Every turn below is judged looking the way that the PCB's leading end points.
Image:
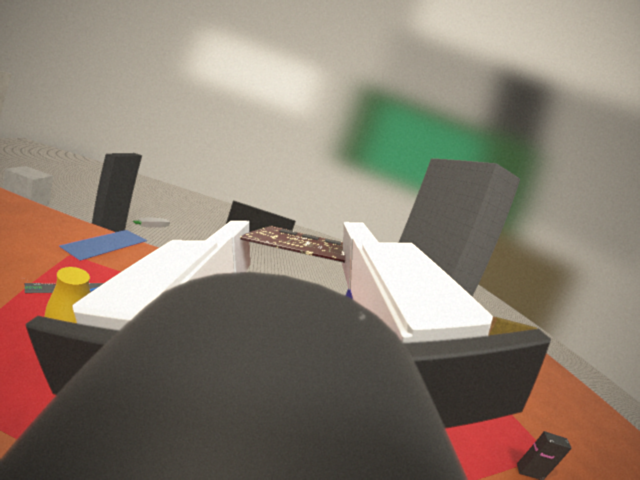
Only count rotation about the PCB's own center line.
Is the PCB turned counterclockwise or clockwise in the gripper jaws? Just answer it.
clockwise
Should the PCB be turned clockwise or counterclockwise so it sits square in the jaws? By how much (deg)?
counterclockwise, 11.0°
